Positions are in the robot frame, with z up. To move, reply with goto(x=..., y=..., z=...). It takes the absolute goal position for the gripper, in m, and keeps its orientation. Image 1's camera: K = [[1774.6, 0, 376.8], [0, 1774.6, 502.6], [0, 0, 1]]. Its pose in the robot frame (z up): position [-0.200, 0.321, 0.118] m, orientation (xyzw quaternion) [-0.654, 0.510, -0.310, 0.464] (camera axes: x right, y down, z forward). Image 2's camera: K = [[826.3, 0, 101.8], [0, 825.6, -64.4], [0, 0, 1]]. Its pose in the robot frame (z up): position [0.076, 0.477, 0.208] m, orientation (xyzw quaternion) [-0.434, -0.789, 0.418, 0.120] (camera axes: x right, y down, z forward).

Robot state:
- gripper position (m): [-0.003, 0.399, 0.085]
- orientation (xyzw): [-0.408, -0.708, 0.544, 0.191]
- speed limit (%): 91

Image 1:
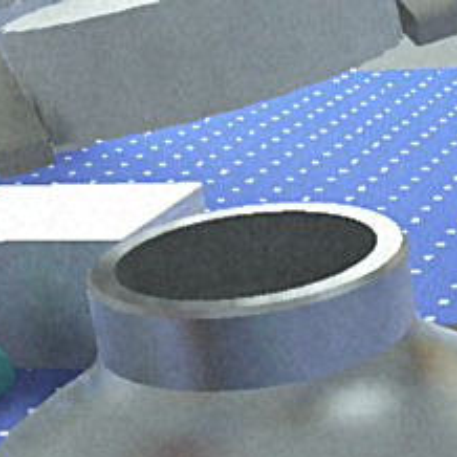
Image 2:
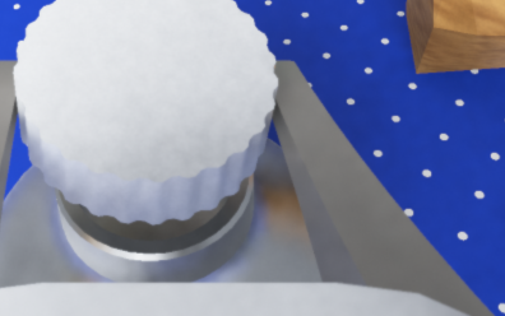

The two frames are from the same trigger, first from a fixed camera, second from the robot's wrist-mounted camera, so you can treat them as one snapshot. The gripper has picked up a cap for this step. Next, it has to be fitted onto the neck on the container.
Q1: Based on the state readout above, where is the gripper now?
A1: [-0.003, 0.399, 0.085]

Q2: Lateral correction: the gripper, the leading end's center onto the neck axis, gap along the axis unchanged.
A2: goto(x=-0.005, y=0.398, z=0.085)
